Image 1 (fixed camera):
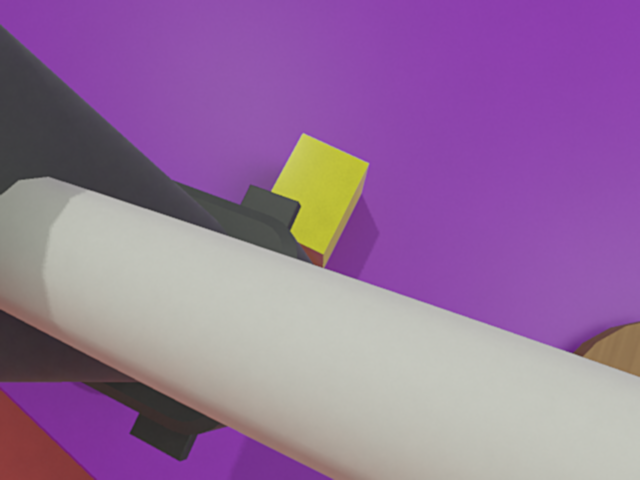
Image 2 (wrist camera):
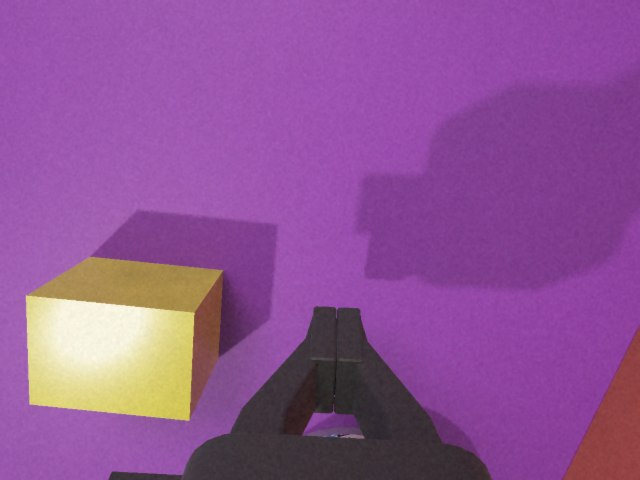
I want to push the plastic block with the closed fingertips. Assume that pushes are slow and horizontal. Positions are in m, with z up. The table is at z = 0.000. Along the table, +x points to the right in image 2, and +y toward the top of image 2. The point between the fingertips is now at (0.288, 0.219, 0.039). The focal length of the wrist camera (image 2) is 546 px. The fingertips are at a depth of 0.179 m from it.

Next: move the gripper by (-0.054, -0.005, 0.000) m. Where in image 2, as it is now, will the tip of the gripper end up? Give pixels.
(172, 344)

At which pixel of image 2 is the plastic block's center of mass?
(135, 331)

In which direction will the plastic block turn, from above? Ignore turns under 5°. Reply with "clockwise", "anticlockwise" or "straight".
straight

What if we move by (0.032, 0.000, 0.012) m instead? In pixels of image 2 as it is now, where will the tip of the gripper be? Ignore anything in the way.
(440, 349)

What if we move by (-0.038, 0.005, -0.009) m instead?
(225, 306)

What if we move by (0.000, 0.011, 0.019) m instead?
(334, 323)

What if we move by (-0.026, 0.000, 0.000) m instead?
(255, 330)

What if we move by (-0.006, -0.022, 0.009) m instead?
(316, 407)
